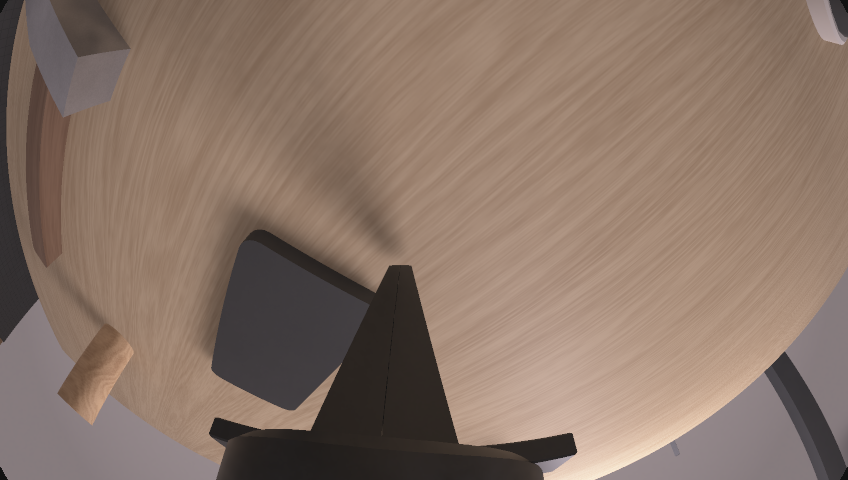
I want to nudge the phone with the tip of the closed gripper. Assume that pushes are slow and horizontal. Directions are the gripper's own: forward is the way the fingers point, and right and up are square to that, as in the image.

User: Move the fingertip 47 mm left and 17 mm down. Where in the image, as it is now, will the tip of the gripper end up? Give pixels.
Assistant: (302, 297)

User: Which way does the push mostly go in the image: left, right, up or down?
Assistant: left

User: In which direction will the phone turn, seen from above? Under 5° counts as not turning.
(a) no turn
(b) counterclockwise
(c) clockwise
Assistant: b
